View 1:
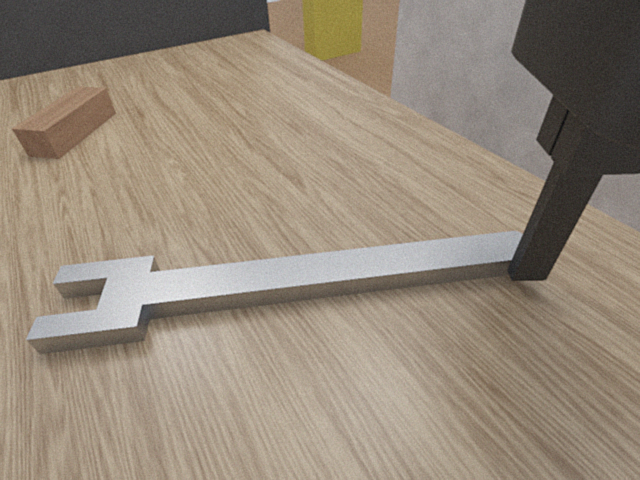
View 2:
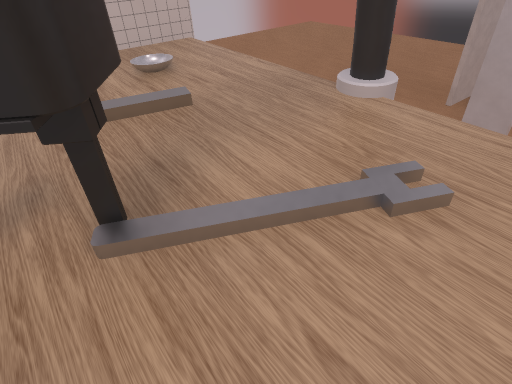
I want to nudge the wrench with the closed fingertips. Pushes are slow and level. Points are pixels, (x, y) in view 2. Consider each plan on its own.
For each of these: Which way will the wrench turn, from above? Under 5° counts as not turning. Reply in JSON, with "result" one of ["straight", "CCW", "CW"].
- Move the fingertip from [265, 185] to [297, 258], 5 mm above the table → {"result": "CCW"}
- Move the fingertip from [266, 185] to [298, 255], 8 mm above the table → {"result": "CCW"}
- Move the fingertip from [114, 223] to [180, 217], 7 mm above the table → {"result": "straight"}
